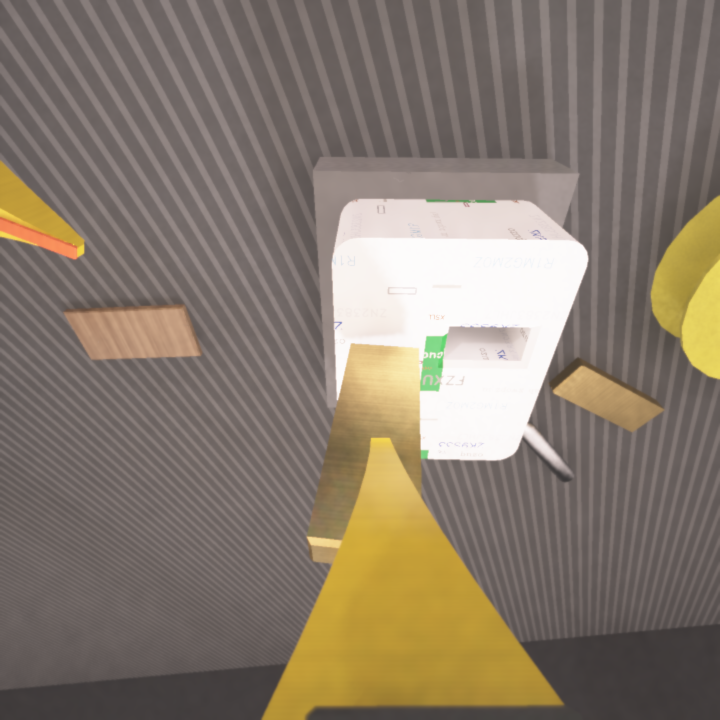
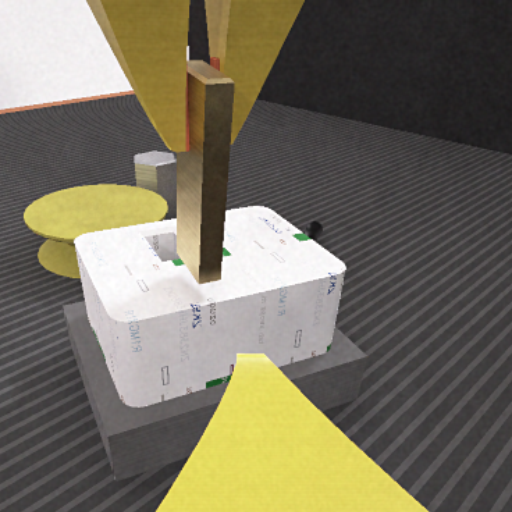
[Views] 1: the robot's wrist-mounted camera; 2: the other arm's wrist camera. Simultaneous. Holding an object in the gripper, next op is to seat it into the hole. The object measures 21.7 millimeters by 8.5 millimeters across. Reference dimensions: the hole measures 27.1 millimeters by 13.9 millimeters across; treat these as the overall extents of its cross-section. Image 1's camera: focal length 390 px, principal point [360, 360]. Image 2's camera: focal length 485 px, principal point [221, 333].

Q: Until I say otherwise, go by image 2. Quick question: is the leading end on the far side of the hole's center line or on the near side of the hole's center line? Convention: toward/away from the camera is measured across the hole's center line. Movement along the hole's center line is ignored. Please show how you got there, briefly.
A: Image 2: leading end at [198, 268], hole at [168, 242]
Image 1: leading end at [384, 354], hole at [487, 347]
Let g be the gap along the axis, d the offset away from image 2's camera, and s the offset to the right in image 2
s ≈ 11.2 mm
In image 2 it looks -9.6 mm out along the axis: 0.9 g + 0.43 d - 0.01 s = -9.6
In image 1 it looks -30.2 mm across the axis (right is positive): 0.67 d - 0.74 s = -30.2
Solving: g = 5.1 mm, d = -32.7 mm
Answer: near side
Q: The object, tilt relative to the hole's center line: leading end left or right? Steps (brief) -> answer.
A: Leading end at [198, 268]
50 mm back along its center line: [202, 127]
If it were straight, that would be at [195, 123]
The difference has a component of 6.2 px right
At about 3.31 px/mm, that's 6.2 / 3.31 = 1.9 mm
Its rear end leans asin(1.9 / 50) = 2° that way, so its leading end points left
Answer: left
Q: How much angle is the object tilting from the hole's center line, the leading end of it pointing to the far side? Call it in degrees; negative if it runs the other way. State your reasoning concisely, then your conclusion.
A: If it were straight, the object would be seen about 61° from end-on
It's seen about 57° from end-on
Its rear end leans 61 - 57 = 4° to the near side, so its leading end points to the far side
Answer: 4
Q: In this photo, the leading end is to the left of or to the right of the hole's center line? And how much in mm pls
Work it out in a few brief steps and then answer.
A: Leading end at [198, 268], hole at [168, 242]
Gap along the axis ≈ 5.3 mm
Pushed straight in, it lands at [198, 280]
Its miss has a component of 28.2 px right
Scale that way ≈ 2.51 px/mm
Offset = 28.2 / 2.51 = 11.2 mm
Answer: right, 11.2 mm
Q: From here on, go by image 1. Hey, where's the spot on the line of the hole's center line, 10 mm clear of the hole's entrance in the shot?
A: [495, 366]
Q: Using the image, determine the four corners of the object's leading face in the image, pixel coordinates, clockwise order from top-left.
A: [354, 343], [416, 348], [414, 364], [354, 360]
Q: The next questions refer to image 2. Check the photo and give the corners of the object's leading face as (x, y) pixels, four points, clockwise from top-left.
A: [180, 256], [196, 253], [217, 281], [200, 284]
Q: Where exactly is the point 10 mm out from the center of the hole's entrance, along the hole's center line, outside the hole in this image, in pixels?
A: [167, 220]
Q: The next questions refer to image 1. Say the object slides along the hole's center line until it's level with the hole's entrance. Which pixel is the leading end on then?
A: [383, 344]
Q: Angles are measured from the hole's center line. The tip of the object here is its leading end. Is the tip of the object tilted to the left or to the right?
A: The tip is tilted to the right.
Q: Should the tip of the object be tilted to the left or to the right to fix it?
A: The tip should be tilted to the left.
